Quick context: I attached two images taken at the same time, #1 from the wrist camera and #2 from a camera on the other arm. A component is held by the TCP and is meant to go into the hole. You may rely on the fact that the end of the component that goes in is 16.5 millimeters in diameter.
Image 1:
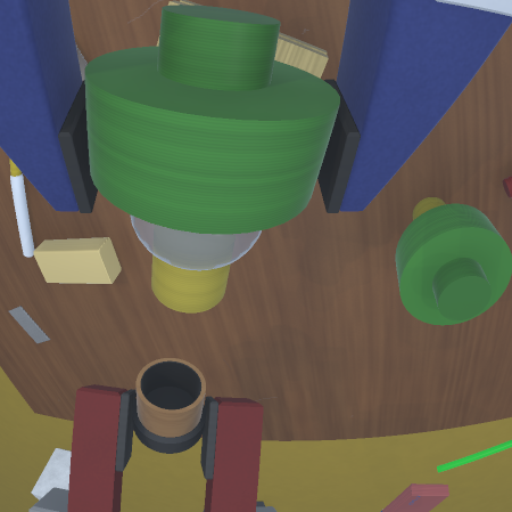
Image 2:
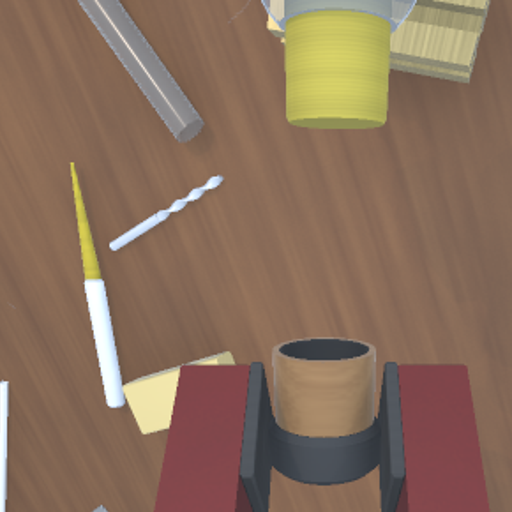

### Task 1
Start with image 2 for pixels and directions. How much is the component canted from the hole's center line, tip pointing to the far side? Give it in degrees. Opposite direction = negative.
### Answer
2

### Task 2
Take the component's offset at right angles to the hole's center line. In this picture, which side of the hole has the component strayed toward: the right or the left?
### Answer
It has strayed toward the right.

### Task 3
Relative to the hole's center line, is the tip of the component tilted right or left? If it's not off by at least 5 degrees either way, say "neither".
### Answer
neither
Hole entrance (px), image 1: (171, 384)
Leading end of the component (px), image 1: (188, 287)
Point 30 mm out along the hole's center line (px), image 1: (176, 311)
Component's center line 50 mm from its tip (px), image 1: (215, 59)
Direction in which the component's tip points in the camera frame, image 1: [-0.11, 0.86, 0.49]
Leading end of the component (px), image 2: (336, 123)
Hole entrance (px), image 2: (324, 348)
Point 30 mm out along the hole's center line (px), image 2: (322, 175)
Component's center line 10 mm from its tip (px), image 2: (337, 51)
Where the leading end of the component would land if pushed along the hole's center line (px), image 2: (336, 348)
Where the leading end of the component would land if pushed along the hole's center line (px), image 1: (179, 384)

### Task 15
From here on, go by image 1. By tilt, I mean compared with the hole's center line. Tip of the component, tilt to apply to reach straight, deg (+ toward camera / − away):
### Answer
2°

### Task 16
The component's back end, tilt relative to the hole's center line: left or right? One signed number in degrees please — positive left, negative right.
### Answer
-1

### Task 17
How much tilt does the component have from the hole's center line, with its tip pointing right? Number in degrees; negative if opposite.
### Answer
-1
